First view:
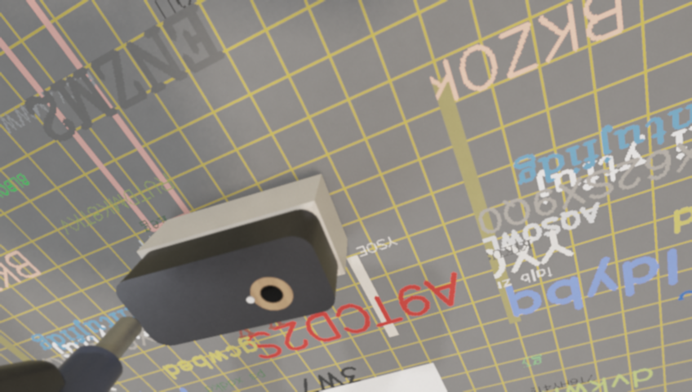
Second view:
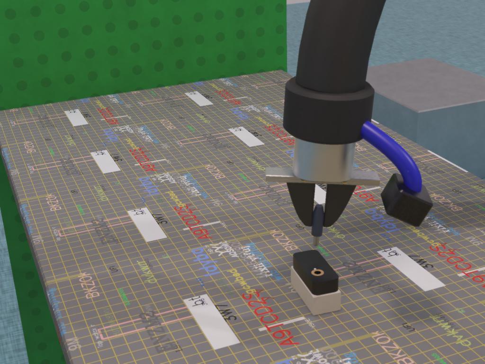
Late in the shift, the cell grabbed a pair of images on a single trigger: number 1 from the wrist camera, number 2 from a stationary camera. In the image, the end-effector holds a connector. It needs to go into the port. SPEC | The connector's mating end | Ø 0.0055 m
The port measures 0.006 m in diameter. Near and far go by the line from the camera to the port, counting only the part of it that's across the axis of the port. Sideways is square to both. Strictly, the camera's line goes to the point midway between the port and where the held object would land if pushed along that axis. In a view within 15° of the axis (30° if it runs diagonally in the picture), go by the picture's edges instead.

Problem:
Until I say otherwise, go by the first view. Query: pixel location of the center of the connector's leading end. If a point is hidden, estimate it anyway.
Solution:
(132, 323)

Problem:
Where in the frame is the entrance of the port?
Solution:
(271, 294)

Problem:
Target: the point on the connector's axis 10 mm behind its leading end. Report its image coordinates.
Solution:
(101, 359)

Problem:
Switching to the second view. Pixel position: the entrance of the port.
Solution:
(317, 272)

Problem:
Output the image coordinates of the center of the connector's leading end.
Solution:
(315, 245)

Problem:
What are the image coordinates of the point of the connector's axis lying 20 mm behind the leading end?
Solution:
(317, 225)

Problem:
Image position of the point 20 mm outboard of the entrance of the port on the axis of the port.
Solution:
(317, 252)

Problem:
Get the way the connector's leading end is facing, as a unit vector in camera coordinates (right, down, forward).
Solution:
[-0.04, 0.92, 0.40]

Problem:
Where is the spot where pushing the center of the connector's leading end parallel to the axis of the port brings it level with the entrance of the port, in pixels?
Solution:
(315, 255)

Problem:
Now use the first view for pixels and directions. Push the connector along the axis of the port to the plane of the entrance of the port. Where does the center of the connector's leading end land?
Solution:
(156, 290)

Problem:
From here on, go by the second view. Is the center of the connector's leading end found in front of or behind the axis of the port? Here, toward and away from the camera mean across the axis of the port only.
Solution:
behind

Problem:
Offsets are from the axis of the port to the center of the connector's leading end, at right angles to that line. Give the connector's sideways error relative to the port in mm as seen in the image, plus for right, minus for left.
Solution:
-1.8 mm

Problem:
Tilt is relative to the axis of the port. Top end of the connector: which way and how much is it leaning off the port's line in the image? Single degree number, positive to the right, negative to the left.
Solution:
4.1°
